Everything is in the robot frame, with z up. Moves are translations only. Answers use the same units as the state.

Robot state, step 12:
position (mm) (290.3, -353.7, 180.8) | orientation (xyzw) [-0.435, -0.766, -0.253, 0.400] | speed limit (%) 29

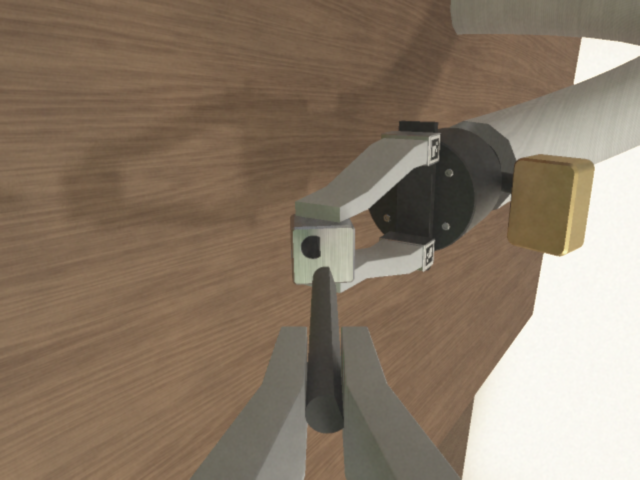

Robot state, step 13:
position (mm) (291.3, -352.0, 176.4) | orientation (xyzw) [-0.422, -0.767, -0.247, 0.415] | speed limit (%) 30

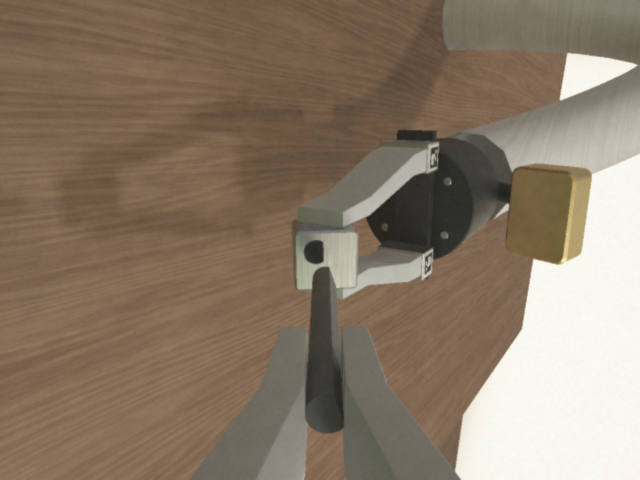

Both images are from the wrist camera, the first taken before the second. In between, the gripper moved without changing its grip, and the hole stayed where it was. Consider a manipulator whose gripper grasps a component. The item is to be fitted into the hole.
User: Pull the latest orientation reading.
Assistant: [-0.422, -0.767, -0.247, 0.415]
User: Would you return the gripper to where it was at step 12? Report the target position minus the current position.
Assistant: (-1.0, -1.7, 4.4)
